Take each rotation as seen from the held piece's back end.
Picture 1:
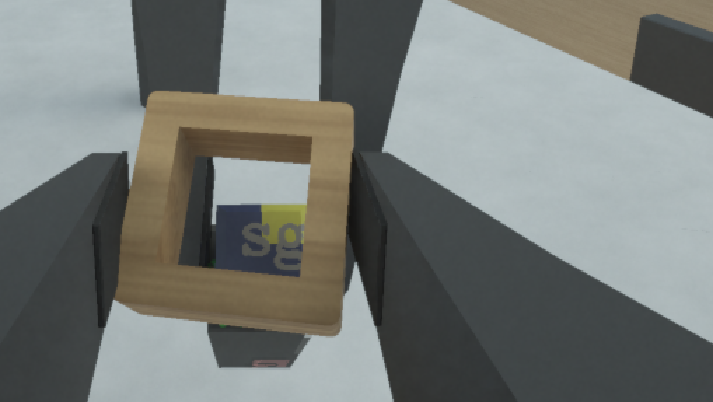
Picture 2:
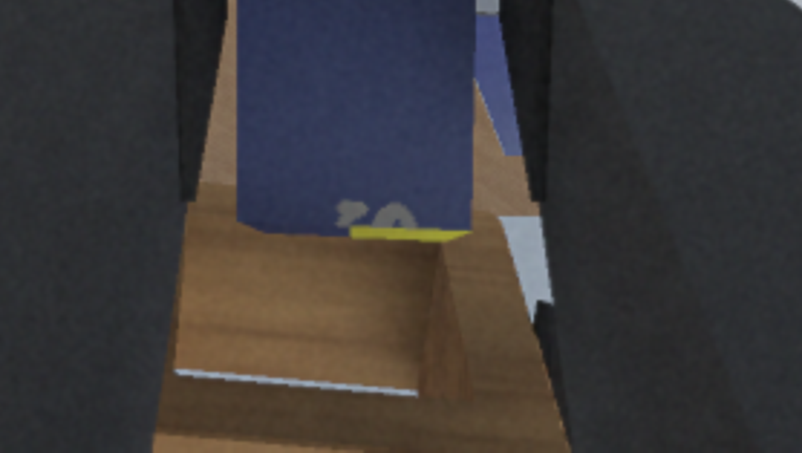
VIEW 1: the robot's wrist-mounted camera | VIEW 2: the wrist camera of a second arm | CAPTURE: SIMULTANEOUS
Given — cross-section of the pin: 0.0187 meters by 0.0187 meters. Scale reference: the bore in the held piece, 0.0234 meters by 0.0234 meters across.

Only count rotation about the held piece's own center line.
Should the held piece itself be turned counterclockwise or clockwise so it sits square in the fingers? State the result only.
counterclockwise
